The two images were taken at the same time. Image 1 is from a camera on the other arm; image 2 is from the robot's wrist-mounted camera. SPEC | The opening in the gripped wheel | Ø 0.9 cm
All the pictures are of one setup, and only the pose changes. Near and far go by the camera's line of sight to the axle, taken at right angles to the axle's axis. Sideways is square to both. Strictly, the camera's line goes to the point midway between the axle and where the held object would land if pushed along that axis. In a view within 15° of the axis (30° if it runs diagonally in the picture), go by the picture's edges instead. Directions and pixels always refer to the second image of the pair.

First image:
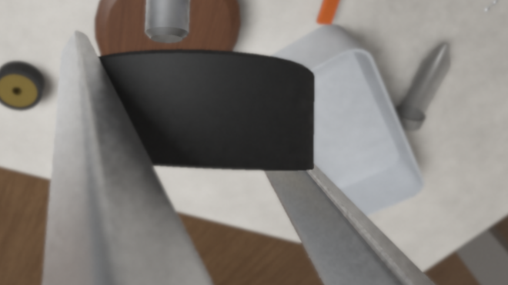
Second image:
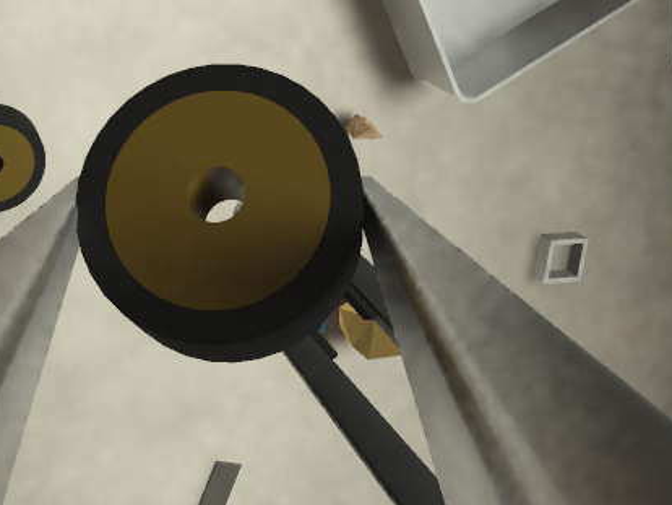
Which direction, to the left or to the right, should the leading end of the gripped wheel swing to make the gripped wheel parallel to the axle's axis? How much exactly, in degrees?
0°
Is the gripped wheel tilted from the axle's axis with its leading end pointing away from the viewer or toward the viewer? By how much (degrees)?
0°

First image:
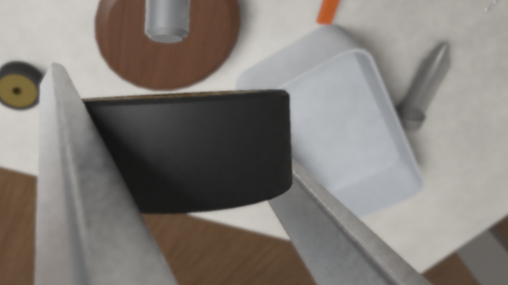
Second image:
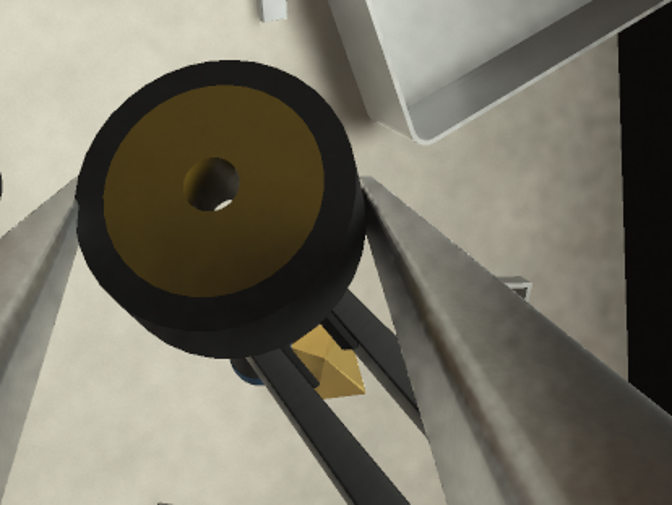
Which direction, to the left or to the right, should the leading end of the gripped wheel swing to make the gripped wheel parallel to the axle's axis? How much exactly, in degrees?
9° left
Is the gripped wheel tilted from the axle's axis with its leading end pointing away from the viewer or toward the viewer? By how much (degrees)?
4° toward

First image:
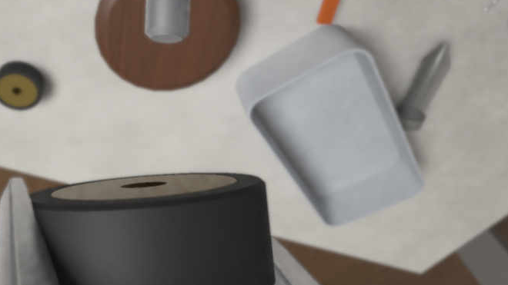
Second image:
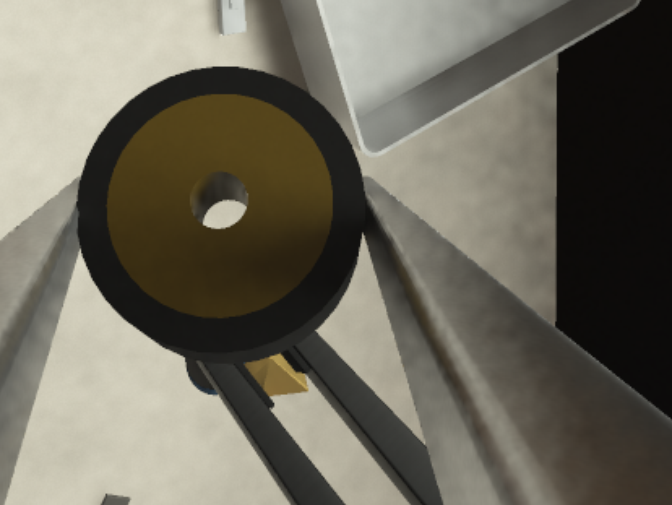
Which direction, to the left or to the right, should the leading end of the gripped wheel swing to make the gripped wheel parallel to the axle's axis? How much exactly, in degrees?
5° left
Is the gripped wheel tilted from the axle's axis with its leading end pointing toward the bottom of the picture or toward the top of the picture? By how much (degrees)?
4° up

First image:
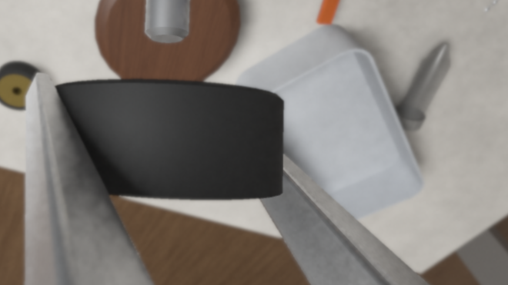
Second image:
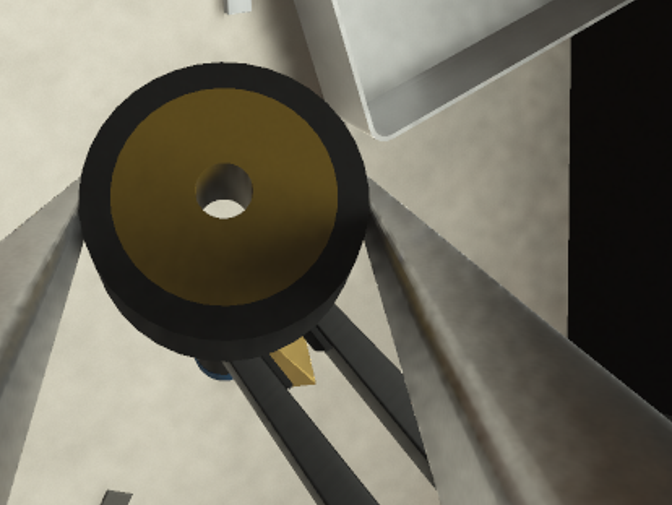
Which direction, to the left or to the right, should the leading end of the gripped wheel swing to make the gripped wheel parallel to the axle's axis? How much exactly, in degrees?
0°
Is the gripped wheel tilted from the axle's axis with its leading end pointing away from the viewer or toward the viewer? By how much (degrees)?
0°
